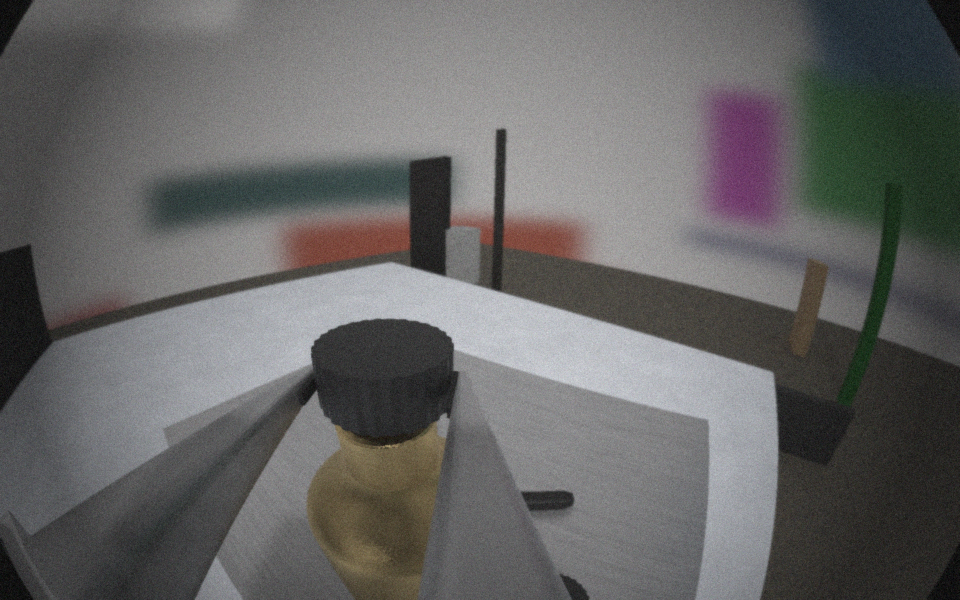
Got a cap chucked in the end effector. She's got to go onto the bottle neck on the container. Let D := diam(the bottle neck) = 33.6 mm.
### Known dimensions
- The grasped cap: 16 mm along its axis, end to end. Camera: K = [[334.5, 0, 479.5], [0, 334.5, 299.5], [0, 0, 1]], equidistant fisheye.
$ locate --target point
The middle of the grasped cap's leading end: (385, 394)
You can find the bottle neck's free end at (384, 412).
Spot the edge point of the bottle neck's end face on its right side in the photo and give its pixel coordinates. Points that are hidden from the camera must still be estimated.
(432, 406)

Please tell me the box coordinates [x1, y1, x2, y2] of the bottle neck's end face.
[335, 386, 433, 445]

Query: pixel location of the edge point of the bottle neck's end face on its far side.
(380, 386)

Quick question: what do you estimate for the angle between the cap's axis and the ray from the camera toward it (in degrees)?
57

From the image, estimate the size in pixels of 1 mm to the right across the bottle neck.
3.1

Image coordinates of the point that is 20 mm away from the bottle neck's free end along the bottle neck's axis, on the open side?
(377, 358)

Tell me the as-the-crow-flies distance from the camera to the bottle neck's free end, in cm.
11.1 cm

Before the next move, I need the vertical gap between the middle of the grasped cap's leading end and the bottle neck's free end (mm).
10.9

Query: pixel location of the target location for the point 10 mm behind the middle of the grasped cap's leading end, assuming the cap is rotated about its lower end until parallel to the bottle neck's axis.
(381, 364)

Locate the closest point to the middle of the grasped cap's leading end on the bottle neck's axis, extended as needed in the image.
(380, 384)

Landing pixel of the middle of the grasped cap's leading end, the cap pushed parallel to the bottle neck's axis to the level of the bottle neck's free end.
(389, 423)

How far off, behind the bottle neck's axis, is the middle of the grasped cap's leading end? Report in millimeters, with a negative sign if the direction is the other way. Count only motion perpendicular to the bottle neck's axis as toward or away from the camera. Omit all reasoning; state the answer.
-5.9

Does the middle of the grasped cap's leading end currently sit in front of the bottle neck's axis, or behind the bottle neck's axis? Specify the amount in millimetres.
5.9 mm in front

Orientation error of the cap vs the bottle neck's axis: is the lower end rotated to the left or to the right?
Left

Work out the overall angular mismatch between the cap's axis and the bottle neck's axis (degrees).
2
